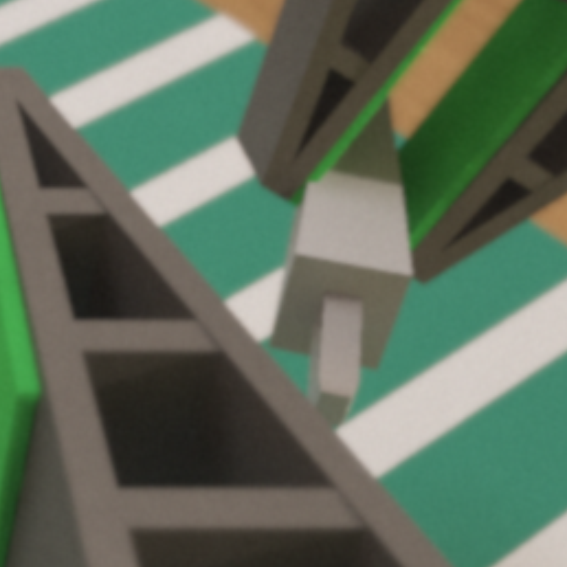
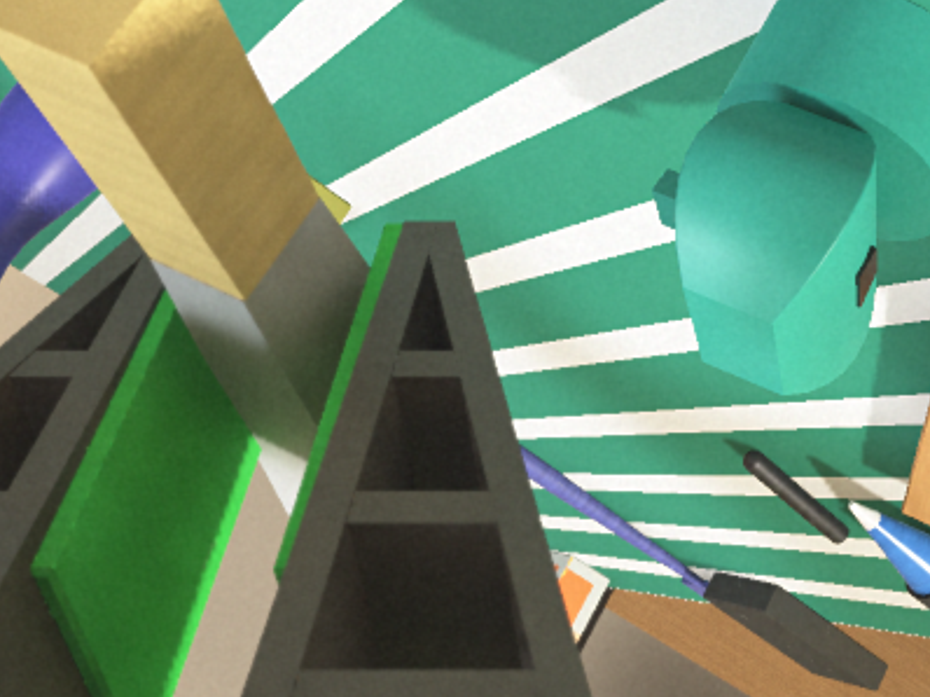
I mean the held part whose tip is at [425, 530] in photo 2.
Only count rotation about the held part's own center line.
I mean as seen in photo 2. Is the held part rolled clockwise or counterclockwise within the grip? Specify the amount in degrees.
26° clockwise

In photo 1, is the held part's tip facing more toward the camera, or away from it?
toward

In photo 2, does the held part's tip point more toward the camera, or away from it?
away
